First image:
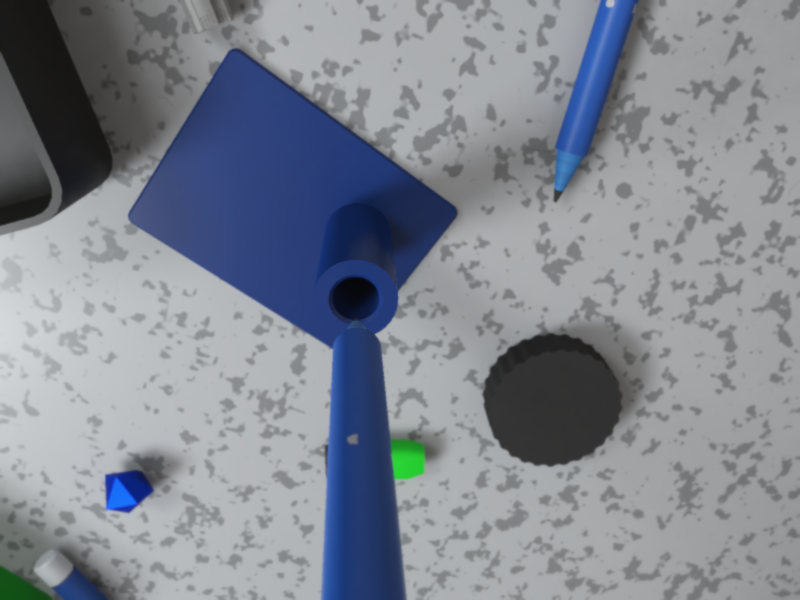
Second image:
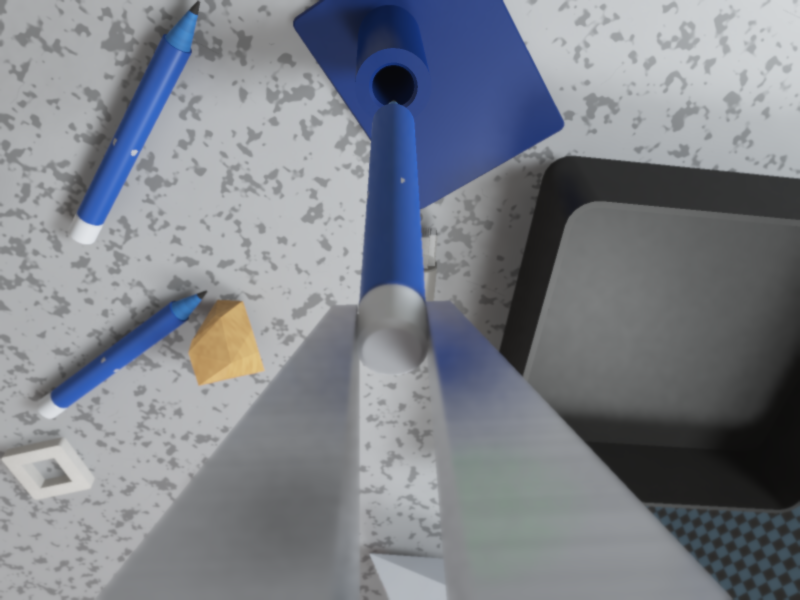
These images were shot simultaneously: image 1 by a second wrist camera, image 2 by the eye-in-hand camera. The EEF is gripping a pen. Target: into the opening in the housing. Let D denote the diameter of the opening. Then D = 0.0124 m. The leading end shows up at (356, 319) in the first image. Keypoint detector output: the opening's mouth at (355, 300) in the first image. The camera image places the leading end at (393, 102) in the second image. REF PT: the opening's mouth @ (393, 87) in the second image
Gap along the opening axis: 12.9 mm
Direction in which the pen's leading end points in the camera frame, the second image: [-0.01, -0.57, 0.82]
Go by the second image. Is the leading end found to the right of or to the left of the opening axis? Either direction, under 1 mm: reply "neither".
neither
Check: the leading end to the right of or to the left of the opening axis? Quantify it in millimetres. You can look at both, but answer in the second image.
Left, 0.3 mm
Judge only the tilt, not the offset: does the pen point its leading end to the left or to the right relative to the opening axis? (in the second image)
Right
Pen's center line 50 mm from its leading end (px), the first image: (359, 429)
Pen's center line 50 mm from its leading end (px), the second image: (393, 179)
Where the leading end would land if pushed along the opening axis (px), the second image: (392, 87)
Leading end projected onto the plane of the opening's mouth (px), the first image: (356, 299)
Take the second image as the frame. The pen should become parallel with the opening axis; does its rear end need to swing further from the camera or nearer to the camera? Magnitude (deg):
0 degrees
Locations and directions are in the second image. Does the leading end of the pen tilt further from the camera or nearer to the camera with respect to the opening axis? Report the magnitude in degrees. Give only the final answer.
0 degrees
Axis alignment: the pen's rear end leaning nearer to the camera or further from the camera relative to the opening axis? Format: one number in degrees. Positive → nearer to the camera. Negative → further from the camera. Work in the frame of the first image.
1
